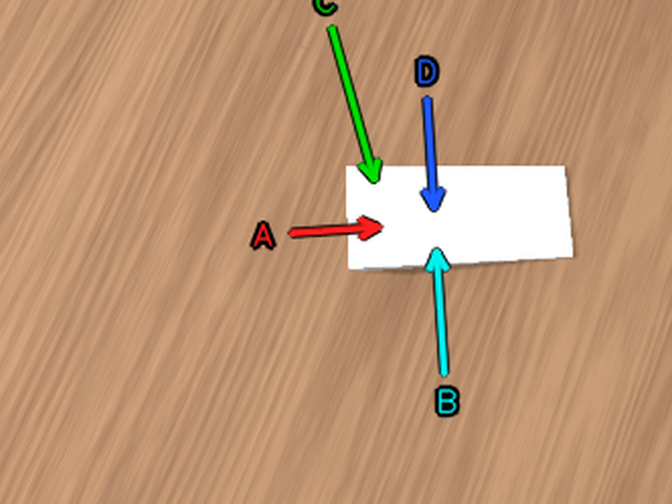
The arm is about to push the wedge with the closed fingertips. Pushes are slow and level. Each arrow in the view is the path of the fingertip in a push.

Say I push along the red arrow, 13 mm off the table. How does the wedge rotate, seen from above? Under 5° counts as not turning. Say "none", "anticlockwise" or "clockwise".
none
